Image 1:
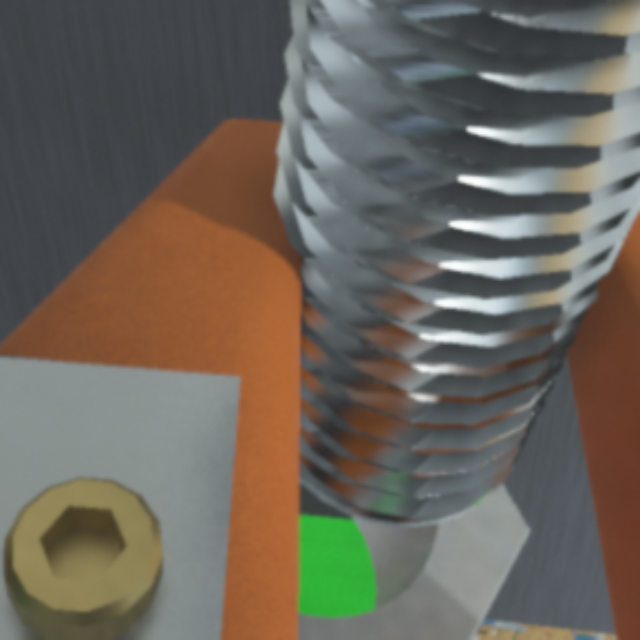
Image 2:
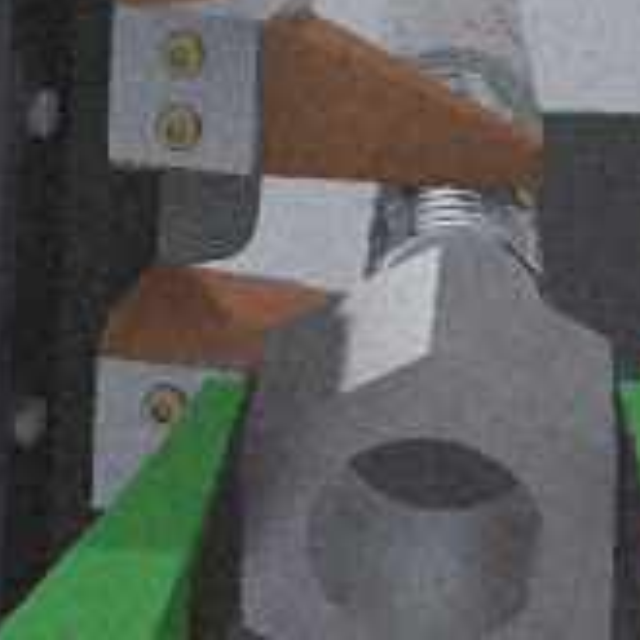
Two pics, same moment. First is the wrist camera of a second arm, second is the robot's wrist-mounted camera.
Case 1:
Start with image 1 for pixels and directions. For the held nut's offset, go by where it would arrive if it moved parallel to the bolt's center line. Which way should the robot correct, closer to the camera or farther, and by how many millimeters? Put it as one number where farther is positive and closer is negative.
+2 mm
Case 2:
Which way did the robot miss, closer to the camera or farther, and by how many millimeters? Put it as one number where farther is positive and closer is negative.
-2 mm
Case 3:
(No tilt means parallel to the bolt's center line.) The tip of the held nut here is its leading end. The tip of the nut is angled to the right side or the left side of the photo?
It is angled to the right side.
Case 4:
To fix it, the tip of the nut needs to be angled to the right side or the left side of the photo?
It needs to be angled to the left side.
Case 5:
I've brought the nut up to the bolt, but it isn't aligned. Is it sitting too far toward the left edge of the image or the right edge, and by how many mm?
The left edge, 4 mm
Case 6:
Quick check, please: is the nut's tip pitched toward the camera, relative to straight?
No
